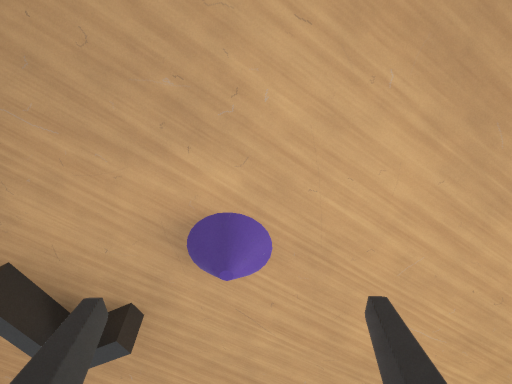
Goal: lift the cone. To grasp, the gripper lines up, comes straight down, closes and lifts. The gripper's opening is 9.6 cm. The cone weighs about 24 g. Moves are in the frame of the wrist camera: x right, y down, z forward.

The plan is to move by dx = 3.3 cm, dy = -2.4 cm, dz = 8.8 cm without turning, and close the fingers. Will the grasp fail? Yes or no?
Yes

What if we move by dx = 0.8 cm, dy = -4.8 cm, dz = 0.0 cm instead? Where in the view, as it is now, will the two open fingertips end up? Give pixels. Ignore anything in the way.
[128, 176] and [389, 173]
